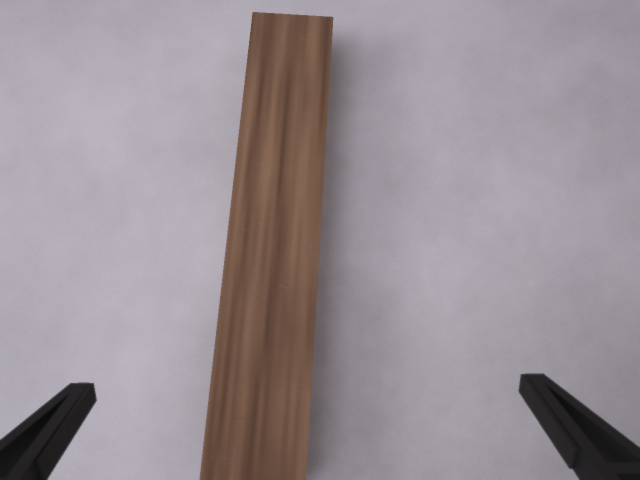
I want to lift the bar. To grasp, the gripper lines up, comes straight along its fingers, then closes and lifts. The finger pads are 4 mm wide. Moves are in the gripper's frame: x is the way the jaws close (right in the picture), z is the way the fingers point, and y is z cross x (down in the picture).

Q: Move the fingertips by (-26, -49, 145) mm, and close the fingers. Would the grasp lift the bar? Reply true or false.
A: true

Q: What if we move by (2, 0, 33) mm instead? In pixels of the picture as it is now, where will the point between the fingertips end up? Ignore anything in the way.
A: (314, 316)

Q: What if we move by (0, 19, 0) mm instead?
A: (310, 459)

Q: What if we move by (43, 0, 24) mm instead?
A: (474, 328)

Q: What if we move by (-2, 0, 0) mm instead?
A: (299, 387)
